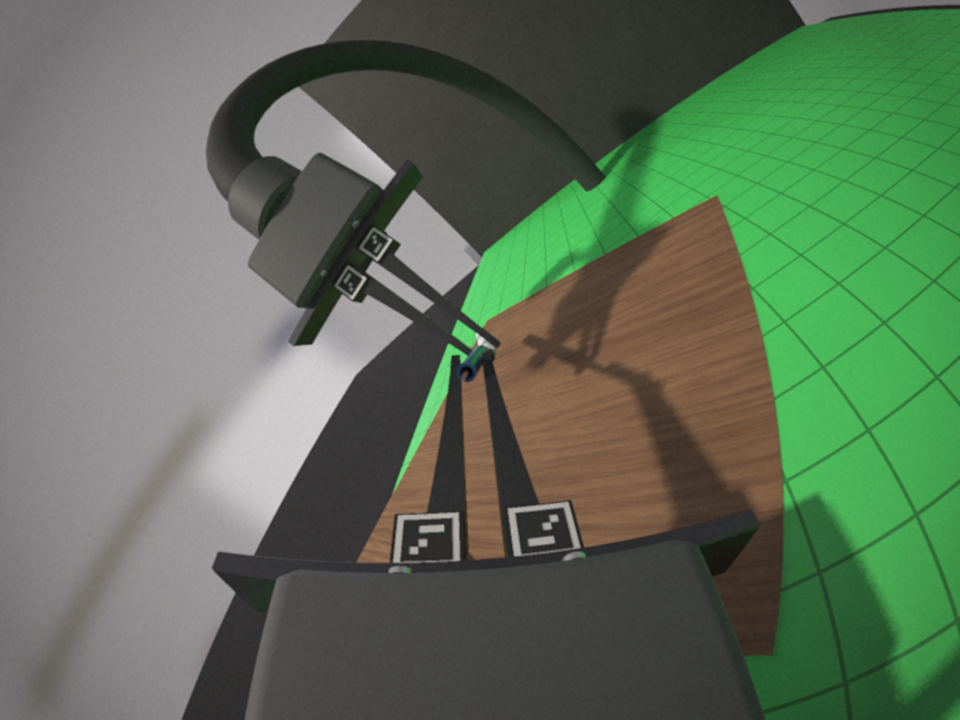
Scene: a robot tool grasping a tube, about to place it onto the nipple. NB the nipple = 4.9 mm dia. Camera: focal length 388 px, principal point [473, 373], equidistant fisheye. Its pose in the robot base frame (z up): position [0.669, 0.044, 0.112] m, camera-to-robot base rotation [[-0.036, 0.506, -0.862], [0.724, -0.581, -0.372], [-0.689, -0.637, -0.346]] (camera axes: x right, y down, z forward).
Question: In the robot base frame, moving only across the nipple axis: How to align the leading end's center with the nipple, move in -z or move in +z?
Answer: -z
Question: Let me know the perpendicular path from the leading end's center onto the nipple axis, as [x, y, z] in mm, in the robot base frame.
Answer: [0.8, 1.5, -5.8]
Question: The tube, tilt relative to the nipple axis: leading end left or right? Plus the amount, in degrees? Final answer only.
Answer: right, 8.9°
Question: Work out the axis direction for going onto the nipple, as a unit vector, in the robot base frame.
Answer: [-0.95, -0.26, -0.19]
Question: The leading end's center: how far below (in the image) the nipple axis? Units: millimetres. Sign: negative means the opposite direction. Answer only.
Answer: -3.3
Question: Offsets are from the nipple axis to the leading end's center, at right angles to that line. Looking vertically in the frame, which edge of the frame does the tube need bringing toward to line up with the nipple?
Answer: The bottom edge
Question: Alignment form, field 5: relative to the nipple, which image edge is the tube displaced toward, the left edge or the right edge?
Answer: Left edge
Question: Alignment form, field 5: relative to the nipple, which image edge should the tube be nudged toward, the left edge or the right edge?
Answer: Right edge
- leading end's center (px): [481, 352]
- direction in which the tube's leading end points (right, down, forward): [0.13, -0.21, 0.97]
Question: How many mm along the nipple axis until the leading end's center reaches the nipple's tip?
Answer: Hard to tell from nearly end-on: roughly 0 to 12 mm. A side view would help.
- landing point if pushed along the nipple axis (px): [481, 351]
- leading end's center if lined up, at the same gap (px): [491, 358]
